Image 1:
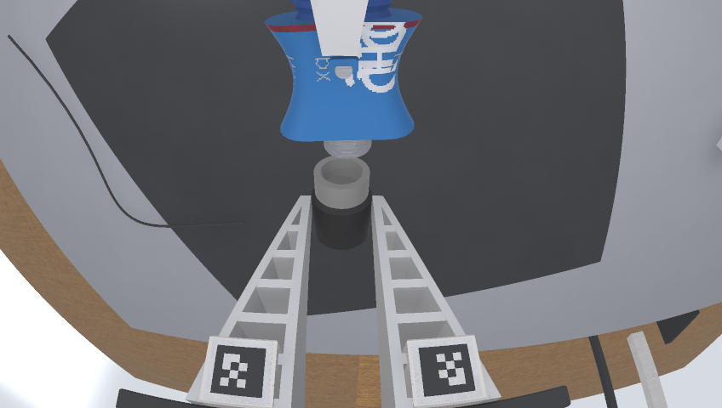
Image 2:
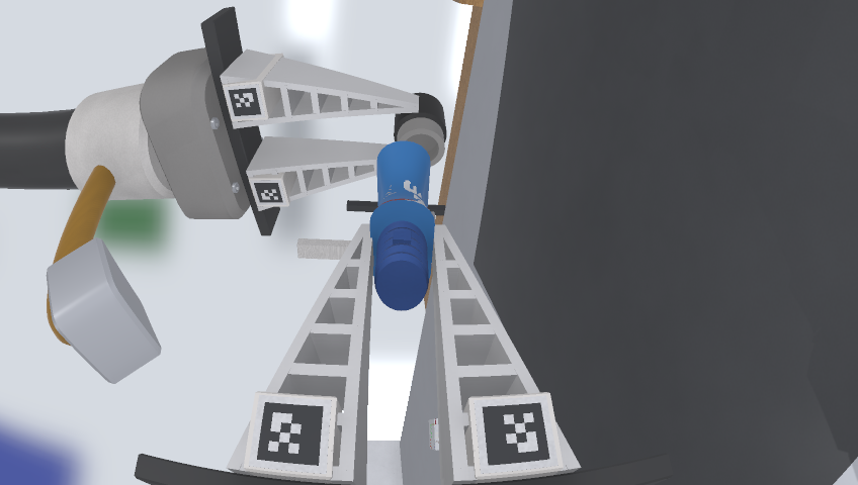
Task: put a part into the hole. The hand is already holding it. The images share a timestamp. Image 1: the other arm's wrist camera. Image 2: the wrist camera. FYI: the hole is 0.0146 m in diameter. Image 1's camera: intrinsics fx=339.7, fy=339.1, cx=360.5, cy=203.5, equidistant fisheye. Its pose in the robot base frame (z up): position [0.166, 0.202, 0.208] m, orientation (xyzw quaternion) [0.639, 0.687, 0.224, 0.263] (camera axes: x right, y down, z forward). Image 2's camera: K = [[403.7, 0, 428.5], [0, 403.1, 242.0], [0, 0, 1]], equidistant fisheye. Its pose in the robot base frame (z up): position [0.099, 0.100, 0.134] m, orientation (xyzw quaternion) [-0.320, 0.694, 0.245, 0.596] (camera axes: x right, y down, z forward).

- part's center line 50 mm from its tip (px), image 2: [401, 276]
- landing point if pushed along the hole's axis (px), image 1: [347, 183]
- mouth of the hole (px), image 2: [420, 149]
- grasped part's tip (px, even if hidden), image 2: [403, 175]
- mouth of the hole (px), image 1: [341, 170]
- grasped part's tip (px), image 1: [347, 145]
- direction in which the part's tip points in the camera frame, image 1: [0.01, 0.73, 0.69]
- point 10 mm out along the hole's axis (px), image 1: [342, 146]
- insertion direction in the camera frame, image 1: [-0.04, 0.73, 0.68]
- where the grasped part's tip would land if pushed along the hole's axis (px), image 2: [403, 152]
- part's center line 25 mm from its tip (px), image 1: [344, 68]

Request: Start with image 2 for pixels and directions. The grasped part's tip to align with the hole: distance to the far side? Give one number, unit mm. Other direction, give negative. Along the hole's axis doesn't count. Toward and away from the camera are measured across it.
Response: -2

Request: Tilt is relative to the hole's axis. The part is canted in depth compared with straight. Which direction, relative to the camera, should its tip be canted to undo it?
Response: Toward the camera
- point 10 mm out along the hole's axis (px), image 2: [421, 163]

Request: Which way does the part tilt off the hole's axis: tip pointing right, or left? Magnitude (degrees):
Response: 0 degrees

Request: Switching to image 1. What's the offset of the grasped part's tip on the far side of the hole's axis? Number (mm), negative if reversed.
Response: -7

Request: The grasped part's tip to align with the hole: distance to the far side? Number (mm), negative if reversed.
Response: 7
